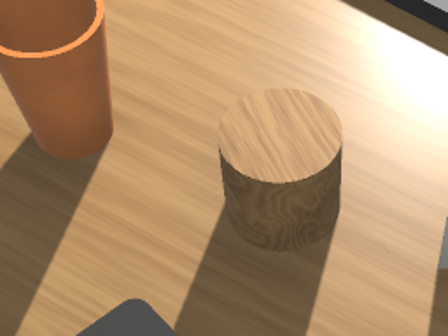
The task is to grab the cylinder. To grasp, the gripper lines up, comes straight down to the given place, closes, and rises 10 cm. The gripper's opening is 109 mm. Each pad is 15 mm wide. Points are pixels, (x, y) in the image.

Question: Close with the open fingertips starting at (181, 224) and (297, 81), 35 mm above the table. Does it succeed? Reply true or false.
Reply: true
